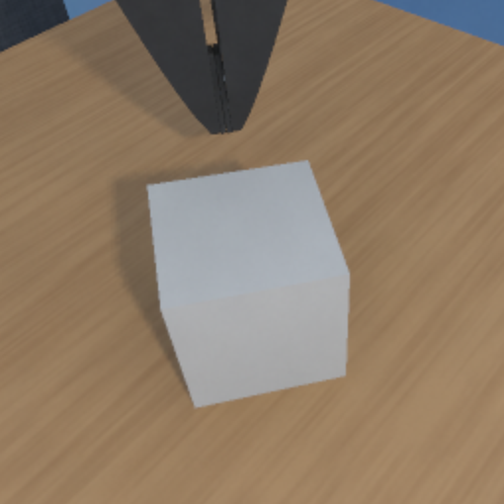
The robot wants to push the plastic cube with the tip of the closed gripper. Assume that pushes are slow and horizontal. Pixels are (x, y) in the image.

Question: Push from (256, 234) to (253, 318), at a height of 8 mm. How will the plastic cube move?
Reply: It slides along with almost no turn.
